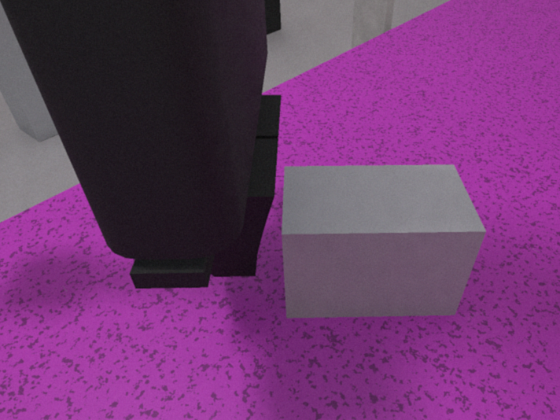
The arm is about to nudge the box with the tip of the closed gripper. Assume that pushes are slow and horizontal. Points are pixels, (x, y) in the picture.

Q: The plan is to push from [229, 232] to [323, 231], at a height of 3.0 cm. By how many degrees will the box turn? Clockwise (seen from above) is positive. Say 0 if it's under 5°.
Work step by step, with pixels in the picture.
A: In the picture, it goes mostly right.
The center of mass is at [370, 241]. Projected to the push's height, it's at [371, 231].
The push's line passes through the center of mass.
Pushing right, through the center of mass, slides it with almost no turn.
Answer: 0
